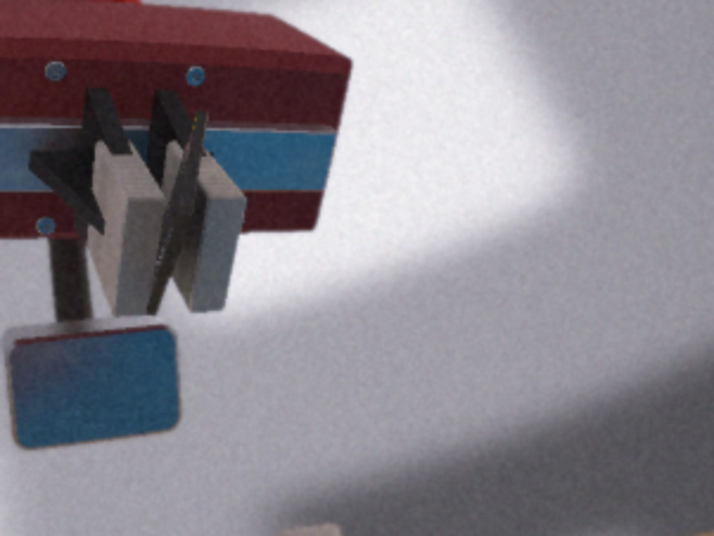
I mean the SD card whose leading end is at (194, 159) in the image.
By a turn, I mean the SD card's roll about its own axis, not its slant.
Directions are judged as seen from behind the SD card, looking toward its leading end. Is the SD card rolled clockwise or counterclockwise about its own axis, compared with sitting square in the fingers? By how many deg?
20° counterclockwise

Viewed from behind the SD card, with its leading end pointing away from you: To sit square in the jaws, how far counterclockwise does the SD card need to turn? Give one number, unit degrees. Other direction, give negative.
-20
